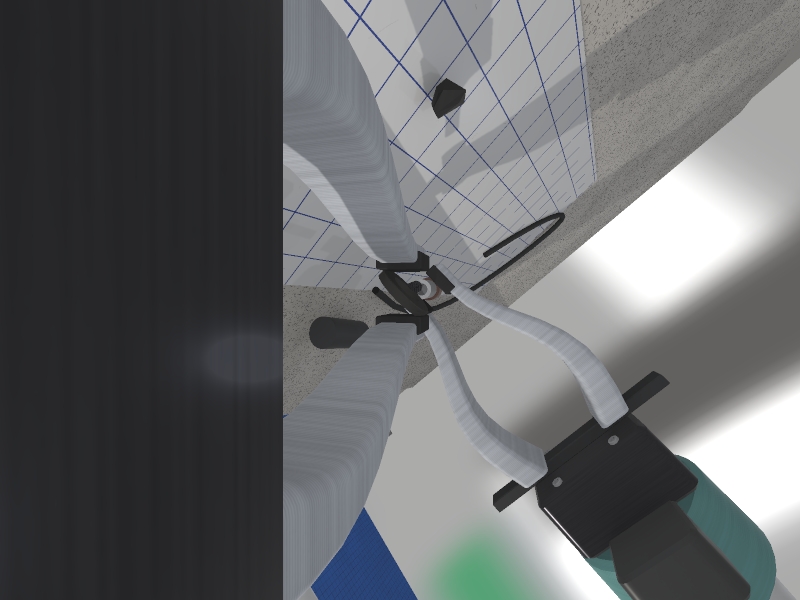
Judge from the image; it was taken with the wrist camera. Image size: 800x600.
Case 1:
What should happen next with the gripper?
Tilt the grasped eye bolt's rear end 3 degrees left and 4 degrees toward the top of the picture, pivoting on its leading end. Shift the grasped eye bolt 1.6 mm toward the bottom of the picture. Then guide it straight in.
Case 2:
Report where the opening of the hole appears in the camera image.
[421, 289]
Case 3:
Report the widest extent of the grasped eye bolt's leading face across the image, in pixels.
11 px
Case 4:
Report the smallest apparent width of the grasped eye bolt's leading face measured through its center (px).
11 px
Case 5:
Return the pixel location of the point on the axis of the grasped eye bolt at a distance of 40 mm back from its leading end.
[402, 293]
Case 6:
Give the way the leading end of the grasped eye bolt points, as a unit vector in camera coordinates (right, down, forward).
[0.18, -0.10, 0.98]
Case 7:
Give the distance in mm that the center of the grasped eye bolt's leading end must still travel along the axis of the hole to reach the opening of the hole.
Can't tell exactly when looking along the axis: roughly 0 to 16 mm. A look from the side would help.
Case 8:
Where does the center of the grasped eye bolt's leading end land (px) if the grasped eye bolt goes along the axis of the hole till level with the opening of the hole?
[420, 286]
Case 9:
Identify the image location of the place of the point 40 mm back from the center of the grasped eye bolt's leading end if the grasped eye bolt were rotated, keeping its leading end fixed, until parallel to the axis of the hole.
[396, 286]
